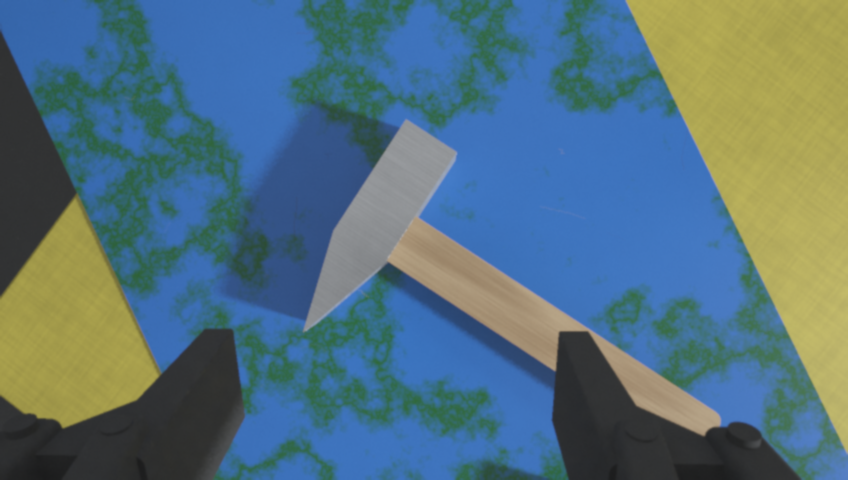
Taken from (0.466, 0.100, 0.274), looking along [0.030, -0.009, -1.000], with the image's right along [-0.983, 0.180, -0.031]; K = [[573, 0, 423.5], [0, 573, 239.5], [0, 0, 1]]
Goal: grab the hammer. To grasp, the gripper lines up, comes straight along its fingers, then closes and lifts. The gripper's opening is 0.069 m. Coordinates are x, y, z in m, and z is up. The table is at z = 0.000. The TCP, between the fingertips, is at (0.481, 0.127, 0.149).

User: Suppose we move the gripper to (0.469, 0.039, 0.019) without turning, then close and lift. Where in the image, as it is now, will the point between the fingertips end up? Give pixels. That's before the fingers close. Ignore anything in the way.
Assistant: (411, 108)

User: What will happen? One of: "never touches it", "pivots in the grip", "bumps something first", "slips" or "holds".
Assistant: slips
